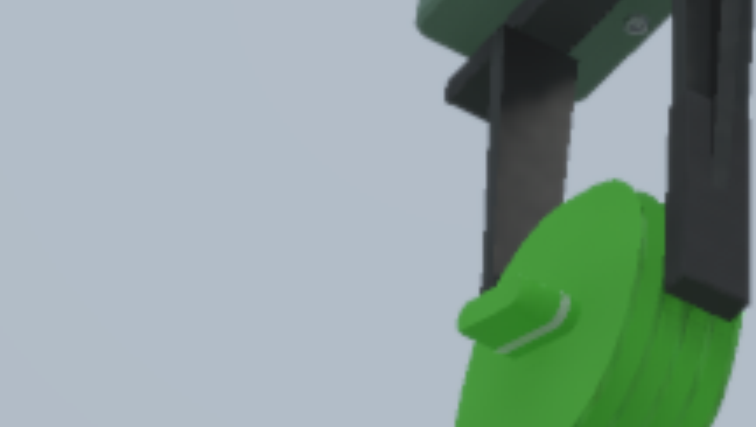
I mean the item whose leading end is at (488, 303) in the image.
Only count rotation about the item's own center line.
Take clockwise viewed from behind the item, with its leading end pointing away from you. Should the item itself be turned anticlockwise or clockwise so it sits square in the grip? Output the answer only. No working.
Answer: Clockwise

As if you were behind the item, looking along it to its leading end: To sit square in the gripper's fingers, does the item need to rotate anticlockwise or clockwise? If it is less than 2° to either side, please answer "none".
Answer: Clockwise

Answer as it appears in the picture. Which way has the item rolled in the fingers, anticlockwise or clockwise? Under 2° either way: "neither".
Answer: Clockwise
